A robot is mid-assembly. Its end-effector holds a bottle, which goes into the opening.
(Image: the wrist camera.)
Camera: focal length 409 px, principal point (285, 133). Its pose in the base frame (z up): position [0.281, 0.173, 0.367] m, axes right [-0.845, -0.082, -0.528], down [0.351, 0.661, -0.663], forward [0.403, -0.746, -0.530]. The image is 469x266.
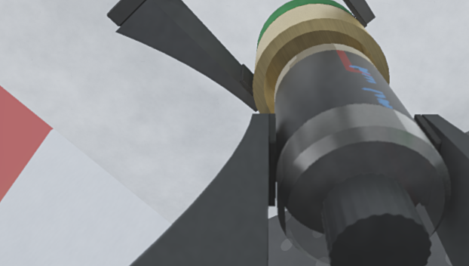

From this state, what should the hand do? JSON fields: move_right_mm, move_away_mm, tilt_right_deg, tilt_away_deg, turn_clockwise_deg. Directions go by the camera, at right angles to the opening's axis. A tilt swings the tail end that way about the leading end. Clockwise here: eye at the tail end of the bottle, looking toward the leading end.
{"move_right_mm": -1.2, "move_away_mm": 0.9, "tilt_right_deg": 0, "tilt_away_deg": 0, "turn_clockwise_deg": 0}
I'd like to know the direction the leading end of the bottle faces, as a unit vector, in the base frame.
[0.23, -0.96, -0.15]
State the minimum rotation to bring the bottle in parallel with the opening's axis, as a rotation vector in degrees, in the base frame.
[0, 0, 0]
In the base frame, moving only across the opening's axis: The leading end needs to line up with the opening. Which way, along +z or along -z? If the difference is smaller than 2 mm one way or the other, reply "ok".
ok
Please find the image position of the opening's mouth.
(321, 87)
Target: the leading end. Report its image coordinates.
(327, 94)
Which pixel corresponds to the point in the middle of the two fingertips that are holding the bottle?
(342, 144)
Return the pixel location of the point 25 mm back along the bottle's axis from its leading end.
(338, 128)
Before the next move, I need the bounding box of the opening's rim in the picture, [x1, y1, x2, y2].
[264, 30, 378, 138]
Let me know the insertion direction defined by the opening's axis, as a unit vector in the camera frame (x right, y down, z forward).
[-0.03, -0.46, 0.89]
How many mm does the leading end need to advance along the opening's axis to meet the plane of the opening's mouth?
9 mm
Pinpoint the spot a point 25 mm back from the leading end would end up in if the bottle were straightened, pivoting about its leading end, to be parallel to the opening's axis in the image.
(338, 128)
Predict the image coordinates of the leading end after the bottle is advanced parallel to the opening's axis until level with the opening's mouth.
(324, 84)
